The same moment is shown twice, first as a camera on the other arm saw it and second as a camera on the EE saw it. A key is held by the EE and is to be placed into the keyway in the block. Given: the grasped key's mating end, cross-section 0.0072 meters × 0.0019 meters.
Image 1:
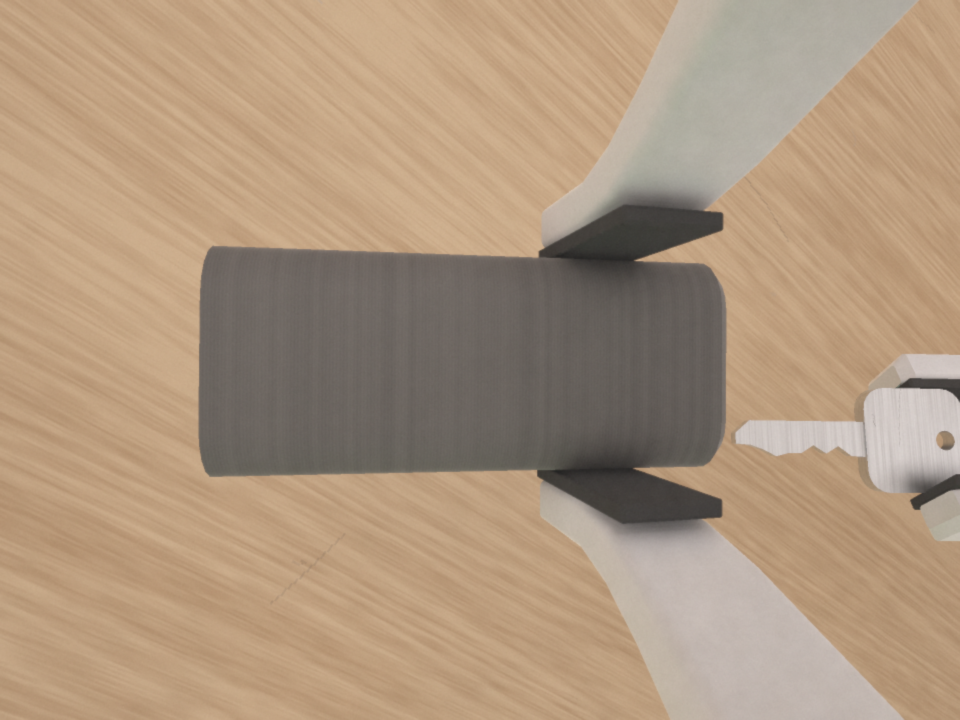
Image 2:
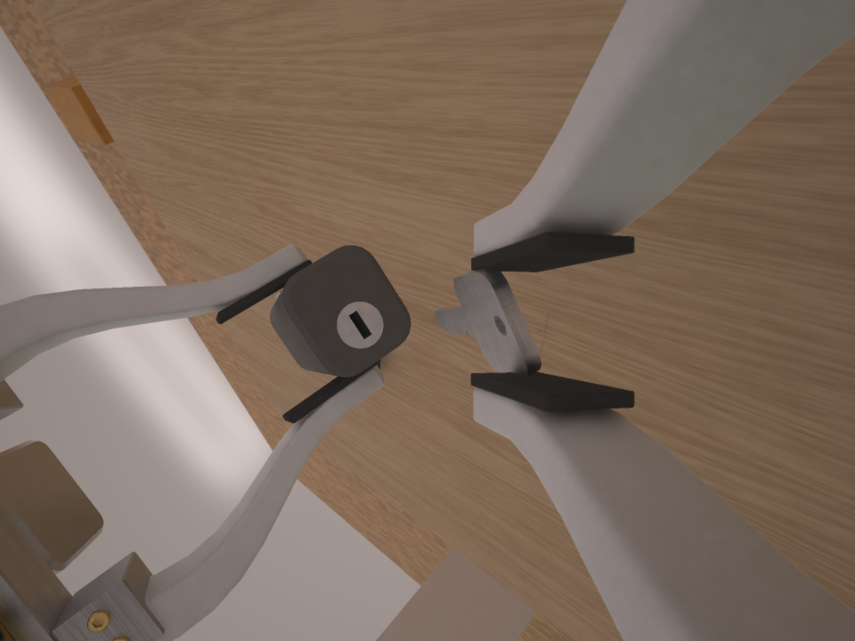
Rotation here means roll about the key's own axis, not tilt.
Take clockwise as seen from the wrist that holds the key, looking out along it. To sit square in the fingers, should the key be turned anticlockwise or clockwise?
clockwise

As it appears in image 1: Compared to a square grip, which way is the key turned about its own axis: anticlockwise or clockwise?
clockwise

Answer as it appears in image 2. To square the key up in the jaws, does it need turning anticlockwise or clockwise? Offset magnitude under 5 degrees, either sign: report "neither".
clockwise
